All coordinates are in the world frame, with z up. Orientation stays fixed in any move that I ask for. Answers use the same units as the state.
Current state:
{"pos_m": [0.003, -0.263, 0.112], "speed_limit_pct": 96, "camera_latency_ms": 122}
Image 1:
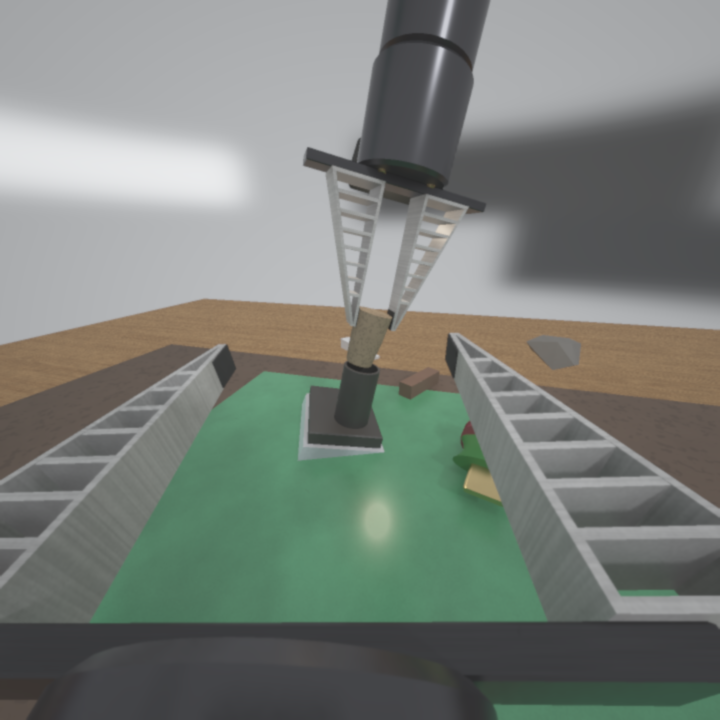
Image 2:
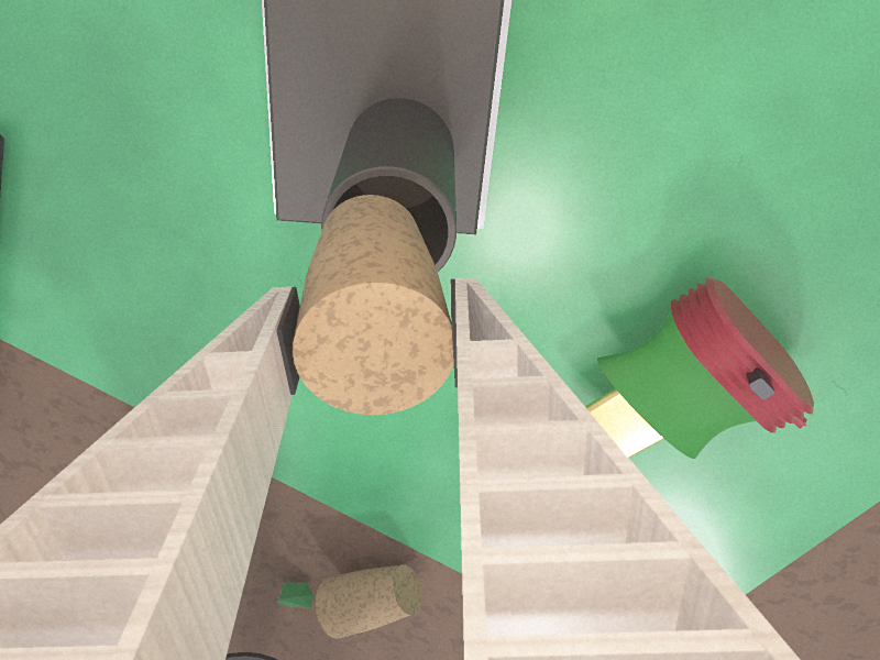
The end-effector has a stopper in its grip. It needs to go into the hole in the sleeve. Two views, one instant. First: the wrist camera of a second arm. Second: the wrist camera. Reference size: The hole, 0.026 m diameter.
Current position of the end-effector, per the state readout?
[0.003, -0.263, 0.112]
